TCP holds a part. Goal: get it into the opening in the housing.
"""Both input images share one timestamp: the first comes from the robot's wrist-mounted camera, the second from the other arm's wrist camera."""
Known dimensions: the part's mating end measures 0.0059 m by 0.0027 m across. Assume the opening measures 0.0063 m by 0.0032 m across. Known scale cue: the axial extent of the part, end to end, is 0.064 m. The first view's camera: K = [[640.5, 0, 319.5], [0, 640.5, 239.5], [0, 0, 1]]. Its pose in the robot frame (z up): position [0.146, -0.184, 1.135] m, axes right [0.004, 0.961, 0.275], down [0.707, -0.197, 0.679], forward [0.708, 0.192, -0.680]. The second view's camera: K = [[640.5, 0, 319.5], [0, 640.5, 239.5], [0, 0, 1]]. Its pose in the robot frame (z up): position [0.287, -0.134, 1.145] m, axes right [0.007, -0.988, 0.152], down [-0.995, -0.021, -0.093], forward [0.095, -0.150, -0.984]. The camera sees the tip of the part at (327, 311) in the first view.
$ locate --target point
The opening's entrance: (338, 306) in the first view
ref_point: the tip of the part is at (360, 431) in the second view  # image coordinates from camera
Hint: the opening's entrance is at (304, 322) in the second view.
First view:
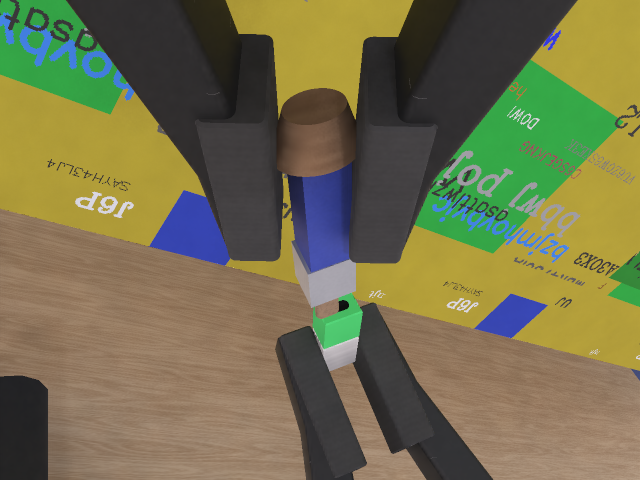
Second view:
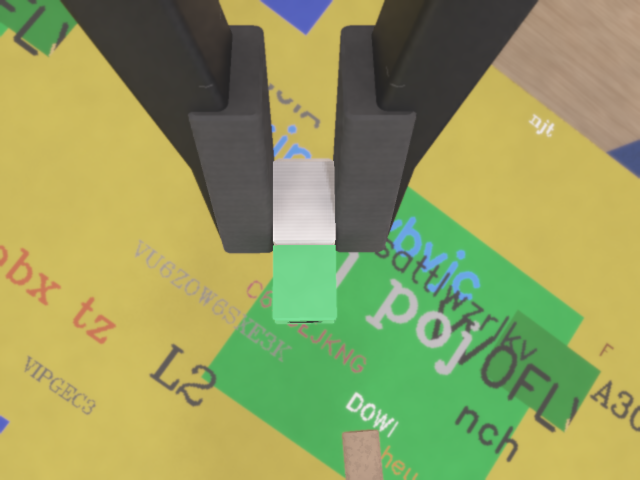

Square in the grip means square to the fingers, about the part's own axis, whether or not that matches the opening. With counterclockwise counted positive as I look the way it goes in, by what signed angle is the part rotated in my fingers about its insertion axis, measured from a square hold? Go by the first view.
24°
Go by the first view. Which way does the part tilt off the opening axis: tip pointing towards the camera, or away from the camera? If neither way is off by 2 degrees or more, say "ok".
ok
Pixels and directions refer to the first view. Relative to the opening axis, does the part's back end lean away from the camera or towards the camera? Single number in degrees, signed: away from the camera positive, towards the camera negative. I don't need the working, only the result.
-1
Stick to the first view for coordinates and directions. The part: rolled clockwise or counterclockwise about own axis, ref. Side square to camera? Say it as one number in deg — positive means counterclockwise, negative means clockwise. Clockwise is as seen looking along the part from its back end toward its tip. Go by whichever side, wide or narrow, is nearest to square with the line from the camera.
20
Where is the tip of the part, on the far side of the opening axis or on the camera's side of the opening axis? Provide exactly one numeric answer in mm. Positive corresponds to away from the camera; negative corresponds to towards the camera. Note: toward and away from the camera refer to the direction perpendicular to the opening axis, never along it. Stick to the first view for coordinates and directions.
-13
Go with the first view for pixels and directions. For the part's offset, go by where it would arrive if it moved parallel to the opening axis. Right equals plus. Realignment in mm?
3 mm
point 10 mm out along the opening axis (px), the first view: (340, 286)
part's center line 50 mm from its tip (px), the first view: (318, 165)
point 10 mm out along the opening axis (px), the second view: (305, 378)
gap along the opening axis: 18 mm
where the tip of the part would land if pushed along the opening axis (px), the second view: (357, 315)
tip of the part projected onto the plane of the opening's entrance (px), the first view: (324, 348)
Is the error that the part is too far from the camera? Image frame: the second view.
No
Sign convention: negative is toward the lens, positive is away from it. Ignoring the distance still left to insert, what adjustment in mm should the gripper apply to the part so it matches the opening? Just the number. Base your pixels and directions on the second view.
10
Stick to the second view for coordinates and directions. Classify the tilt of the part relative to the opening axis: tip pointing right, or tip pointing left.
left
